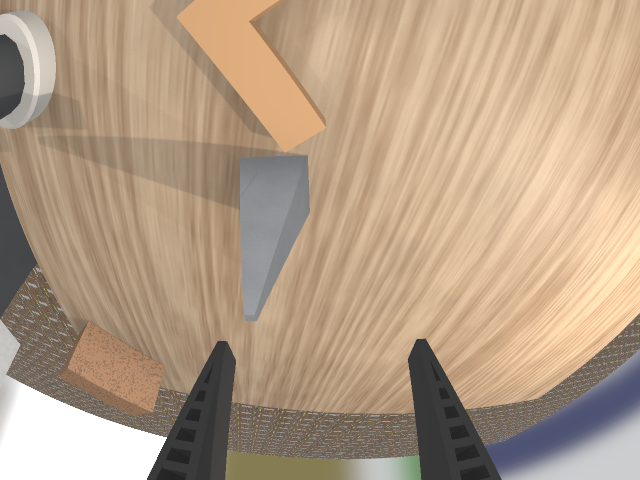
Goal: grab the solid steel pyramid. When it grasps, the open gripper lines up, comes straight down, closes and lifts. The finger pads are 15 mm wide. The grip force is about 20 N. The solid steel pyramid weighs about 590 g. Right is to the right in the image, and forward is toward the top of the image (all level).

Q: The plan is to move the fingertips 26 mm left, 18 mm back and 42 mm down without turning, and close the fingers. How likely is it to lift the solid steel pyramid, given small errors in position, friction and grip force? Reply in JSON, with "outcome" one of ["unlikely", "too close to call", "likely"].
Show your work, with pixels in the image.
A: Open fingertips: (206, 297) and (338, 299)
Their height above the table: 80 mm
Way in: clear.
Between the pads: nothing. They close 5 mm to the side of it.
Answer: {"outcome": "unlikely"}
